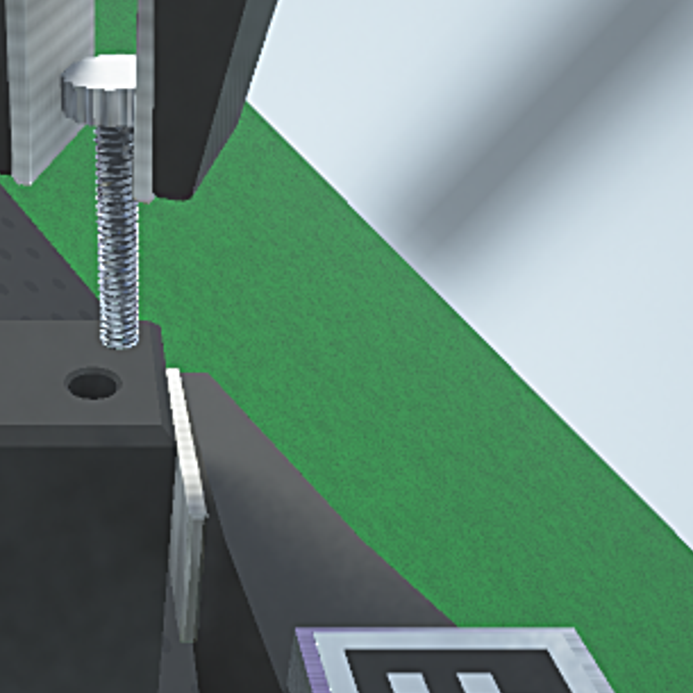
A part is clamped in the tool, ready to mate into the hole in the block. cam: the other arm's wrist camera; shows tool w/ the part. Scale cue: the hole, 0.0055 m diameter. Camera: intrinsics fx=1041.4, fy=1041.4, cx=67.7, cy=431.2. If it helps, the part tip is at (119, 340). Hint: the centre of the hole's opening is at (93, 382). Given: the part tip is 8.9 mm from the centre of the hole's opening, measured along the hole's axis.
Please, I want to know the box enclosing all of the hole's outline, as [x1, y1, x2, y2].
[68, 369, 117, 396]
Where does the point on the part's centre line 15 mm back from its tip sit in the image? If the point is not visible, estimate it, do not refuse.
(117, 204)
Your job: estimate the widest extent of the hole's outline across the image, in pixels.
49
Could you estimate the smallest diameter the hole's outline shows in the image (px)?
27
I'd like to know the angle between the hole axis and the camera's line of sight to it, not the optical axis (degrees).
56
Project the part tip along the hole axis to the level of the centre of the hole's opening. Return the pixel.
(117, 411)
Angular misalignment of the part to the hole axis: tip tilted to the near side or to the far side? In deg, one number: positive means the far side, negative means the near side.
0
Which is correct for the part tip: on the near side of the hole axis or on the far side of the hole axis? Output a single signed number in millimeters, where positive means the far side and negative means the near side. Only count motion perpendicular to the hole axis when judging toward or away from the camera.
-5.4
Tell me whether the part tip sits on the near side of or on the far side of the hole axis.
near side
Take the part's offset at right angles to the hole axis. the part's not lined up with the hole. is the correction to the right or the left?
to the left
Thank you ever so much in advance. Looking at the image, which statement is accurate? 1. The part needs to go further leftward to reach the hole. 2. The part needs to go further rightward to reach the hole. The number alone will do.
1
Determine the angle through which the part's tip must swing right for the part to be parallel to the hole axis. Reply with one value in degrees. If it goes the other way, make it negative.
-3
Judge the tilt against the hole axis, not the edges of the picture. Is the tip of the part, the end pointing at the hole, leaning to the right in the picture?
Yes
